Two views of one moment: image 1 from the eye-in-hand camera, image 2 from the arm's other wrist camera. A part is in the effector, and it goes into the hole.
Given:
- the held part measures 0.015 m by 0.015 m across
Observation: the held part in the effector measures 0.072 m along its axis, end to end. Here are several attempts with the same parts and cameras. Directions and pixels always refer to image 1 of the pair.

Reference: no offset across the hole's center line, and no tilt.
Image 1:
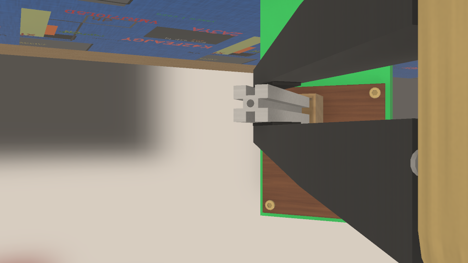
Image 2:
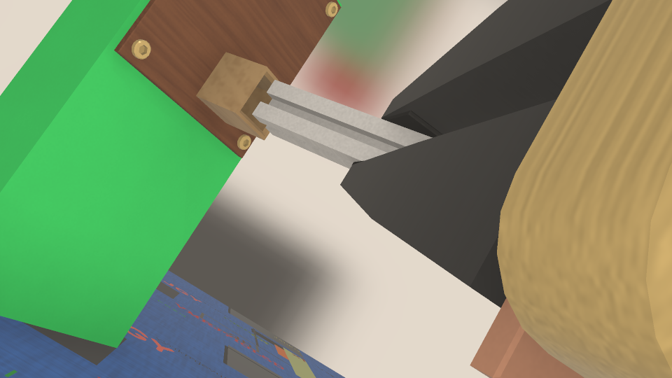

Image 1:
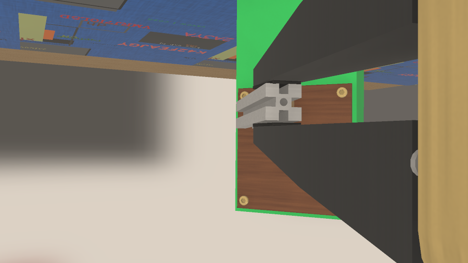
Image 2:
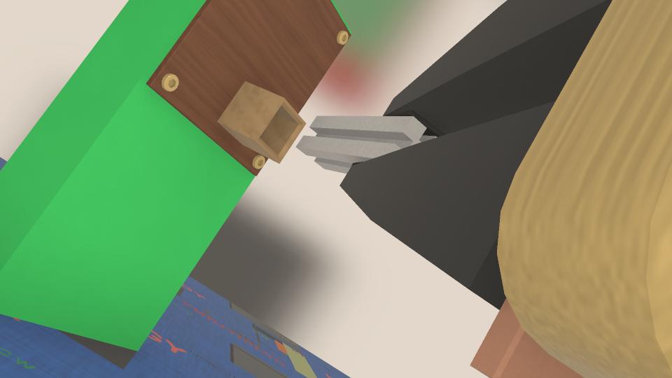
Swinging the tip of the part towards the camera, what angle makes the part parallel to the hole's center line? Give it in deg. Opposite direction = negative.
+33
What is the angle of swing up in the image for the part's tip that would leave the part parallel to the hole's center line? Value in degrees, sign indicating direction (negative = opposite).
+7
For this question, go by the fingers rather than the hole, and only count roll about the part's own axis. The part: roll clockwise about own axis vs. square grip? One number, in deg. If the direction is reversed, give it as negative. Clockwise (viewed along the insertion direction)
+1
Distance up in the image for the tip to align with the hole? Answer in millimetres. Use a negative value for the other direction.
+5.3

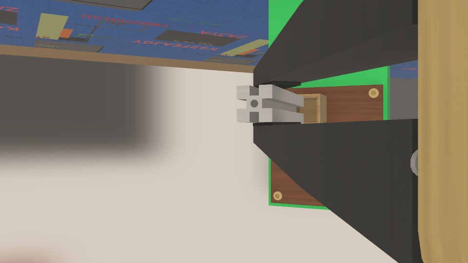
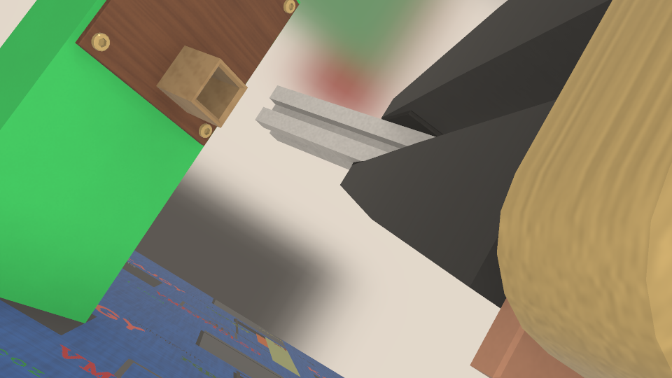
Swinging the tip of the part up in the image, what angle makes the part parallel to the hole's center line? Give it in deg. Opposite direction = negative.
0
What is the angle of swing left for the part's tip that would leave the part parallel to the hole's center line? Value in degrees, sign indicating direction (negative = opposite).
-4
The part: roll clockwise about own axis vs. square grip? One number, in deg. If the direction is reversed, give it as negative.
0
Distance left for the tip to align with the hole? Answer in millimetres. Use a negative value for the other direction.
-0.4
